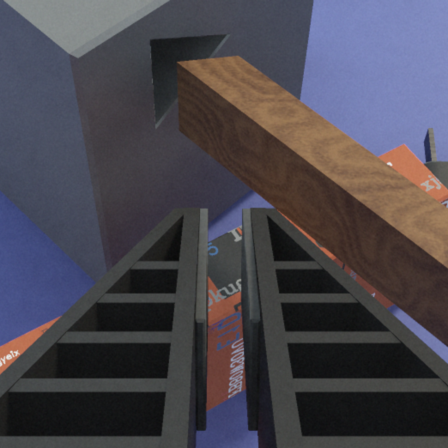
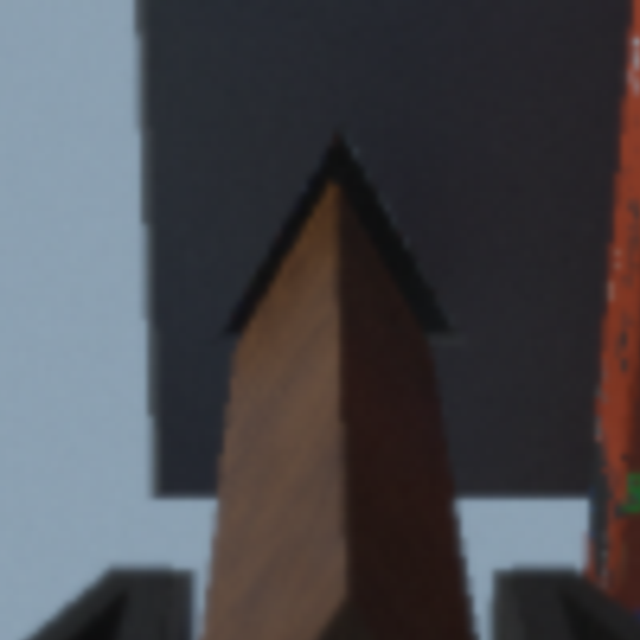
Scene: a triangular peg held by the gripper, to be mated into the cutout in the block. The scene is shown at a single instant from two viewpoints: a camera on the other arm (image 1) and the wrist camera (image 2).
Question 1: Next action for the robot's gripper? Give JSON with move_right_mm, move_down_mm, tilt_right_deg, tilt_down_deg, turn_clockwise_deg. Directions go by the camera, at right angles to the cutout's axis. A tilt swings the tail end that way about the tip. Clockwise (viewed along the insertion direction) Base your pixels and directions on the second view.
{"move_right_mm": 0.7, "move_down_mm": -0.6, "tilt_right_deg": 0, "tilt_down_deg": 0, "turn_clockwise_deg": 0}
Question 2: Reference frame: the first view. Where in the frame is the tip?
(198,83)
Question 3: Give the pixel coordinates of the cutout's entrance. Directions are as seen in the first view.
(179,68)
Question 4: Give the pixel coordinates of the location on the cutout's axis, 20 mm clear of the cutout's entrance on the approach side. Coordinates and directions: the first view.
(246,119)
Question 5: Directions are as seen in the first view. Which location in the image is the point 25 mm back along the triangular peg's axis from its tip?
(285,150)
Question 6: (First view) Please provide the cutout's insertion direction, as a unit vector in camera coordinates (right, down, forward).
[-0.70, -0.60, 0.39]
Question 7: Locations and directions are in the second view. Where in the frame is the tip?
(333,292)
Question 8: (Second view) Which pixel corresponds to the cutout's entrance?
(340,271)
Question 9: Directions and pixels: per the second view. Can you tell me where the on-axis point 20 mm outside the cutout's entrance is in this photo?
(342,324)
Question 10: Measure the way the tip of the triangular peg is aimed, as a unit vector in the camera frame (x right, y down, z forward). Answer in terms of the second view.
[0.00, -0.41, 0.91]
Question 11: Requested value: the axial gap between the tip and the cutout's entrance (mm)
6.4
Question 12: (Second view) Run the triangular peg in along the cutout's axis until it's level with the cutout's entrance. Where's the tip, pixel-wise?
(333,276)
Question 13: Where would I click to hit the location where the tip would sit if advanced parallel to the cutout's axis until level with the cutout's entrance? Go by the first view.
(177,67)
